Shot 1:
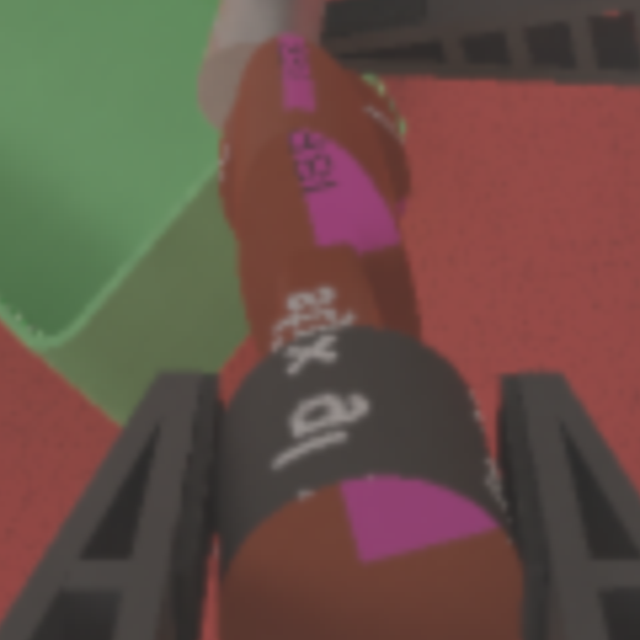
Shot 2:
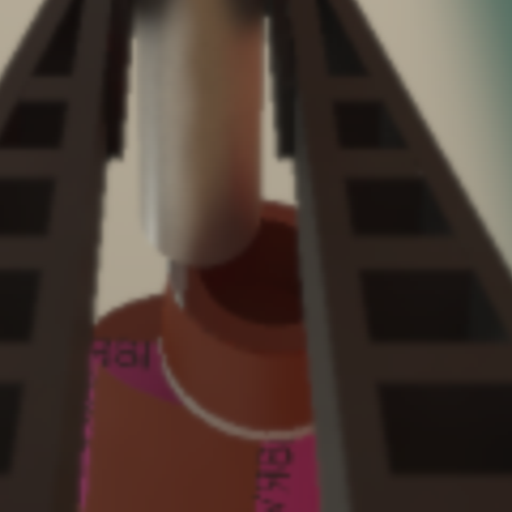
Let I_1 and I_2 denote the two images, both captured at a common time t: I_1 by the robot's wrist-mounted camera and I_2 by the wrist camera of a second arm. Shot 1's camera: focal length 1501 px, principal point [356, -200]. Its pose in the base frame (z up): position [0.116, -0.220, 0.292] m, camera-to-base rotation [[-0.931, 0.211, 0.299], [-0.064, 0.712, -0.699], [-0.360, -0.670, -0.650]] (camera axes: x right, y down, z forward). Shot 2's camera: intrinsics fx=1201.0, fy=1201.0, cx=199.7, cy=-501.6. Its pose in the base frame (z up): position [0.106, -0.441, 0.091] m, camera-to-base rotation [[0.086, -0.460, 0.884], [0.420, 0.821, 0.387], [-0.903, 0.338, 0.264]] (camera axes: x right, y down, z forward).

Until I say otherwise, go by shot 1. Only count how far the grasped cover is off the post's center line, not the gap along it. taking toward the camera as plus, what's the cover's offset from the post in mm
-4.5 mm
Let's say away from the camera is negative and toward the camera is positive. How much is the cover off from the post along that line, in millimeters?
-4.5 mm
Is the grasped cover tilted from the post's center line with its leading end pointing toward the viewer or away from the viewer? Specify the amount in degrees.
Away, 8 degrees
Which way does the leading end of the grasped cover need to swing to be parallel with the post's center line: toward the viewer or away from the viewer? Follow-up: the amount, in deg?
Toward, 8 degrees
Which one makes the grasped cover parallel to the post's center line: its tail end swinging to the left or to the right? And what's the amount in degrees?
Left, 7 degrees
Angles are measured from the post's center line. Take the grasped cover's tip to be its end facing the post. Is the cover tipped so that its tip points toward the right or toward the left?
Its tip points toward the left.
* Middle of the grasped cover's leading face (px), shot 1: [310, 146]
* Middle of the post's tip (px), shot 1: [253, 92]
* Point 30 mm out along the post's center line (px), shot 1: [218, 245]
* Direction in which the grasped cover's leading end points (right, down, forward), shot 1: [-0.09, -0.23, 0.97]
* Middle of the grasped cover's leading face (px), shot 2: [266, 269]
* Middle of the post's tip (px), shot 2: [200, 210]
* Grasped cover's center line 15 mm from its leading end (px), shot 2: [254, 388]
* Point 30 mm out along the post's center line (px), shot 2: [200, 397]
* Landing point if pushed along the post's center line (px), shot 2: [266, 254]
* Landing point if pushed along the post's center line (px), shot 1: [311, 136]
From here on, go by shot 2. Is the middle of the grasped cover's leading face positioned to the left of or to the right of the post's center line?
Right
